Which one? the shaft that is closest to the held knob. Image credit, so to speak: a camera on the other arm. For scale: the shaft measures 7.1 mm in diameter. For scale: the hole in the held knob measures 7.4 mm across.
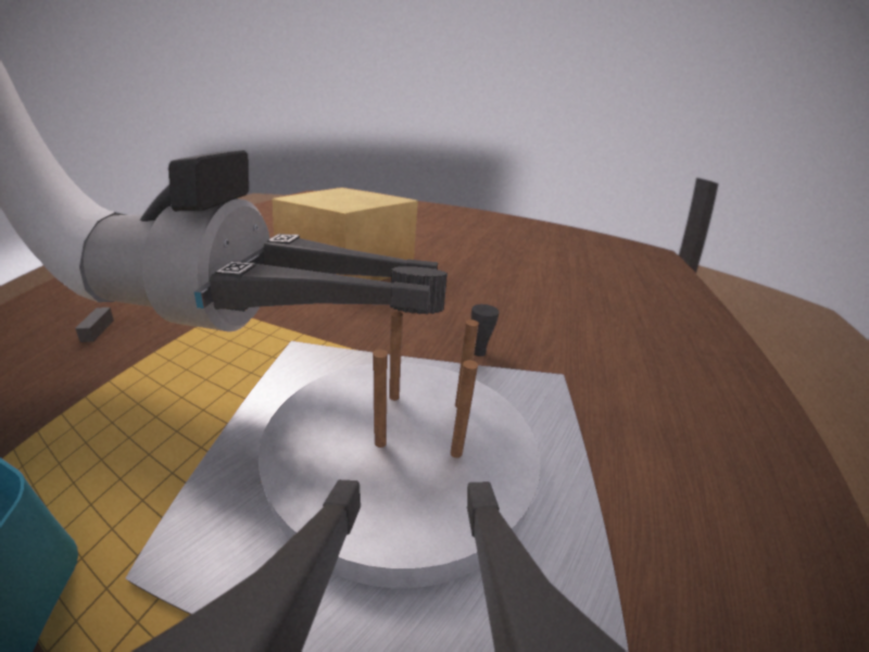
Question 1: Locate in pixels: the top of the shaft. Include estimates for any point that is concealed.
(396, 314)
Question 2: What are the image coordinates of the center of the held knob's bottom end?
(416, 306)
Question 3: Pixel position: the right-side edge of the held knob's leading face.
(441, 308)
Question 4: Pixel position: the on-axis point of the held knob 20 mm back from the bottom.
(419, 271)
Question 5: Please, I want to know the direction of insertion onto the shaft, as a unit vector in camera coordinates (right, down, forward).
[-0.08, 0.88, 0.47]
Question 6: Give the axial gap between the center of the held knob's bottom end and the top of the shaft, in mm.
5.7 mm
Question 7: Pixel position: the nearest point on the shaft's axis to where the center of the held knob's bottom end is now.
(397, 305)
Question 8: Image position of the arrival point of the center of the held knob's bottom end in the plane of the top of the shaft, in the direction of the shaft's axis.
(416, 316)
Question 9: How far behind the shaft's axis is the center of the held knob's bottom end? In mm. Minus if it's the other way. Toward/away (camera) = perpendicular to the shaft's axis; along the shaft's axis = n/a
-1.1
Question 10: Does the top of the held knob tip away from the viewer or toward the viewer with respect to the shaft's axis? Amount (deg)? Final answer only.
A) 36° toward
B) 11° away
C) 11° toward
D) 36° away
B
